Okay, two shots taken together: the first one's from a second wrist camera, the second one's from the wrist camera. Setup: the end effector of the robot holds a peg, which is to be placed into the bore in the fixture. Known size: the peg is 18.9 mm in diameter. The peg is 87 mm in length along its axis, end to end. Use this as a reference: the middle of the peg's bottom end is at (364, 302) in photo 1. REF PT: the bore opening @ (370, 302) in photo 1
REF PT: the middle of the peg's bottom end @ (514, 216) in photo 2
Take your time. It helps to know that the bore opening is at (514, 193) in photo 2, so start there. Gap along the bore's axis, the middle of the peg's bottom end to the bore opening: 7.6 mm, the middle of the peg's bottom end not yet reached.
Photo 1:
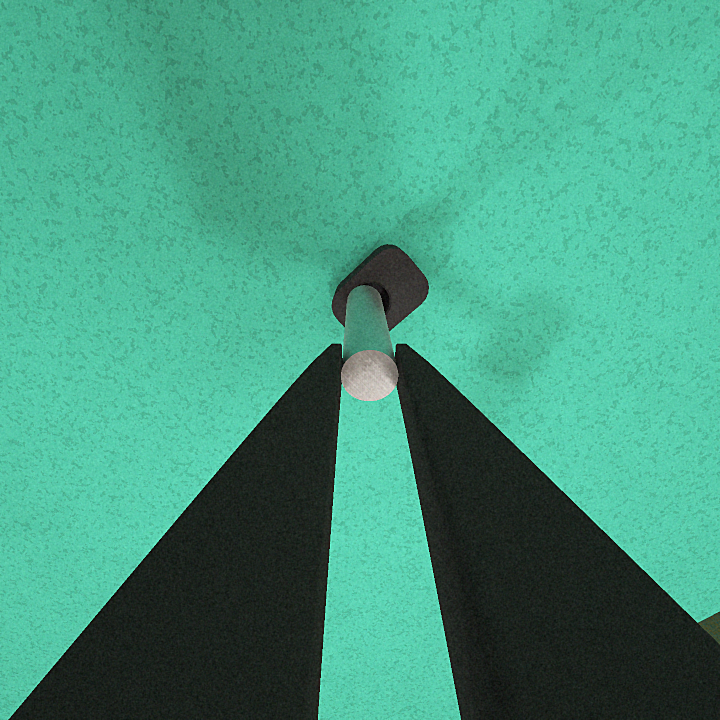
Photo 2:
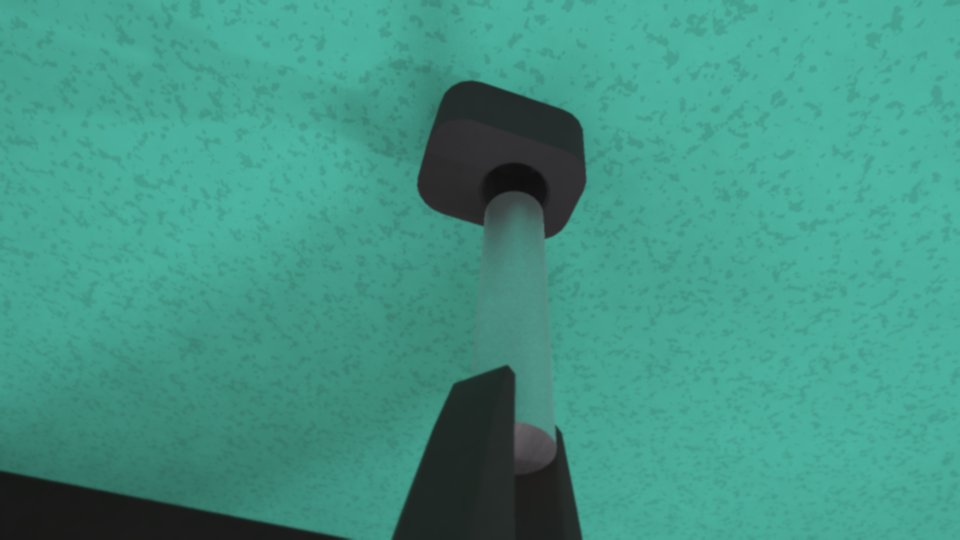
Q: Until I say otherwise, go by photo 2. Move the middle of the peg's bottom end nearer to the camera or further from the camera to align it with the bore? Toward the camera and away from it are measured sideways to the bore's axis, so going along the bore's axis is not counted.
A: Nearer
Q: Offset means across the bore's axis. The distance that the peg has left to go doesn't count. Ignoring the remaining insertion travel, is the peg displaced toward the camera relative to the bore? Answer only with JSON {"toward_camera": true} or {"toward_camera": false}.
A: {"toward_camera": false}
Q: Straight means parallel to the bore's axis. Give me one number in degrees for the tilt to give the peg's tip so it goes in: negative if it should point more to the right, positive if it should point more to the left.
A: -2°
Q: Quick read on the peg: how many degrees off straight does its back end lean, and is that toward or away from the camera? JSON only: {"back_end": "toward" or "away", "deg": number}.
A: {"back_end": "toward", "deg": 2}
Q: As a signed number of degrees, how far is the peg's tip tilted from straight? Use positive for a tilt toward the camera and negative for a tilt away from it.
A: -2°
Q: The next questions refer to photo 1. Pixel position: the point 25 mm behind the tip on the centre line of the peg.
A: (365, 316)
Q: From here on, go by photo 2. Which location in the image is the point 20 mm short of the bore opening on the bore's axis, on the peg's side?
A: (510, 229)
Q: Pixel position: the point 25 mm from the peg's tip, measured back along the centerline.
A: (513, 264)
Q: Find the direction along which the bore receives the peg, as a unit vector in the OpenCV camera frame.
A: [0.10, -0.65, 0.75]
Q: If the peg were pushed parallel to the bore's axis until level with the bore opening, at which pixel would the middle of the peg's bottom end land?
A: (515, 203)
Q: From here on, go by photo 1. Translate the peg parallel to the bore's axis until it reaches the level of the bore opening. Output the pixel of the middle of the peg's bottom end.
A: (364, 299)
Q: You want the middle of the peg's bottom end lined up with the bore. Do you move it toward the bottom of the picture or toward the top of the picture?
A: Down
